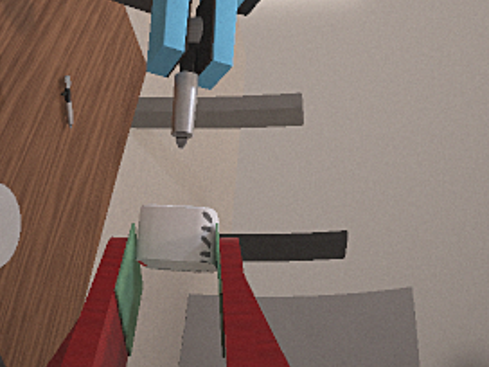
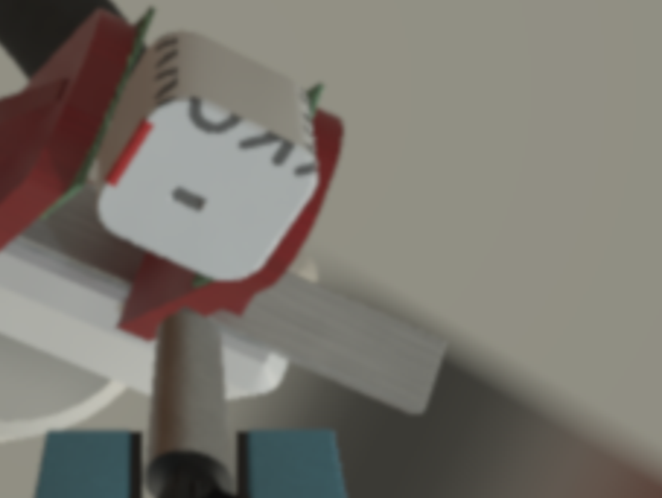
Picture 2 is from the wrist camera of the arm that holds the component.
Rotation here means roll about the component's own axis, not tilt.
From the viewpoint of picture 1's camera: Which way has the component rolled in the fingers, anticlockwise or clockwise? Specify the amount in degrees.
29.1 deg anticlockwise

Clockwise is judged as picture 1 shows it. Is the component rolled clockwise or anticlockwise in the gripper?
Anticlockwise

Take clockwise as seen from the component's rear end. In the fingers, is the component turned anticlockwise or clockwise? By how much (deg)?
29.1 deg clockwise

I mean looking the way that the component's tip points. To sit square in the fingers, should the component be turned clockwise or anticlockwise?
Anticlockwise
